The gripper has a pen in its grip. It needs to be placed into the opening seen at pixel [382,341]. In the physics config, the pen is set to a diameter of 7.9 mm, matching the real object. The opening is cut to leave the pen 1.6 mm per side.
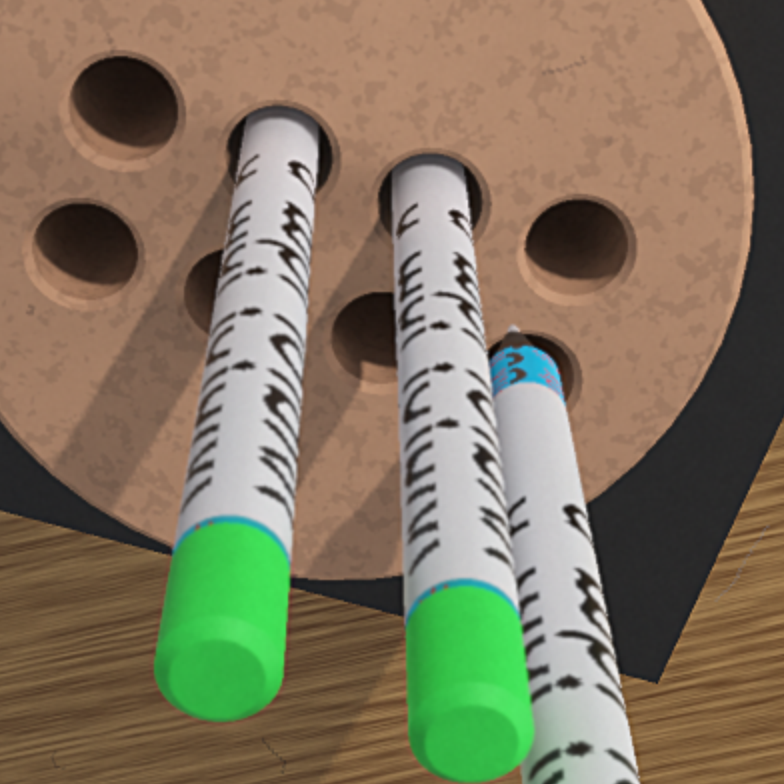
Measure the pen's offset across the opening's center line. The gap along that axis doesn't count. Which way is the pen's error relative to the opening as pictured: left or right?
Right

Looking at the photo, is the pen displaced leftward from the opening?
No

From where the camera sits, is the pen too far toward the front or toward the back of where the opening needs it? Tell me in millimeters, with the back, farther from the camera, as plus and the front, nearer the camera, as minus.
-0.9 mm

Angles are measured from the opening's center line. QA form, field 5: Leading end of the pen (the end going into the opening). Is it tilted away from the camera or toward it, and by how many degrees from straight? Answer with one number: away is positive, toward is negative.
3°

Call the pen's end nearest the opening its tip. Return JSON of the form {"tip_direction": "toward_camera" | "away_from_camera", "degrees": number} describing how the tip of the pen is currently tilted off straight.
{"tip_direction": "away_from_camera", "degrees": 3}
